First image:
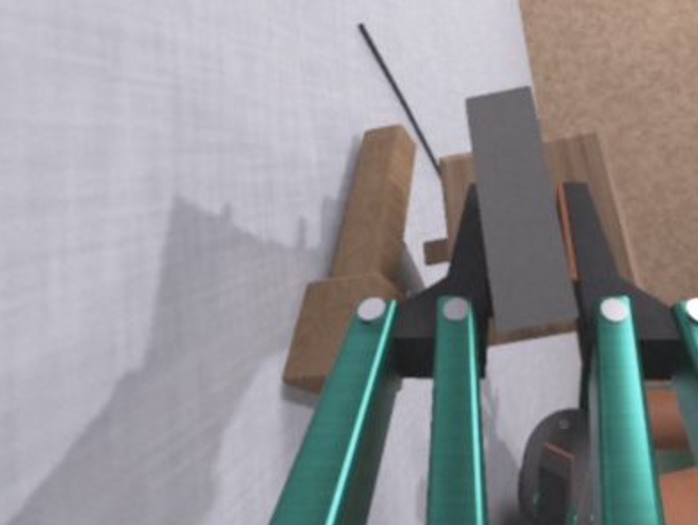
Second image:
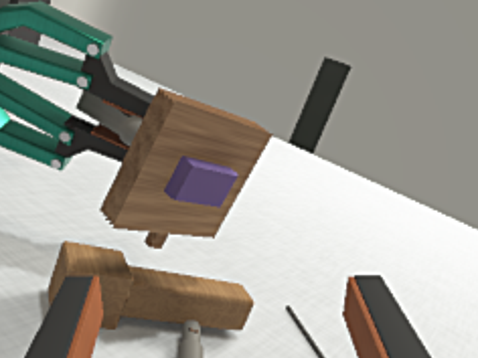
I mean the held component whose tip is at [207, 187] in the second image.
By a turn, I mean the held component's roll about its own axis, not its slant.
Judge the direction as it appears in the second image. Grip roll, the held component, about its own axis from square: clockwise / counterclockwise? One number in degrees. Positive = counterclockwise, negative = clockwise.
-10

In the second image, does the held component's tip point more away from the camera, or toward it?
Toward

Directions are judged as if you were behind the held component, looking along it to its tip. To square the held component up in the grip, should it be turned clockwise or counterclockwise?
Clockwise

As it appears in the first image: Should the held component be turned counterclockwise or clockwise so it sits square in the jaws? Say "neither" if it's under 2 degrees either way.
Clockwise

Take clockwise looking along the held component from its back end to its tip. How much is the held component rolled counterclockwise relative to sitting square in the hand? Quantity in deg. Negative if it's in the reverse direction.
10
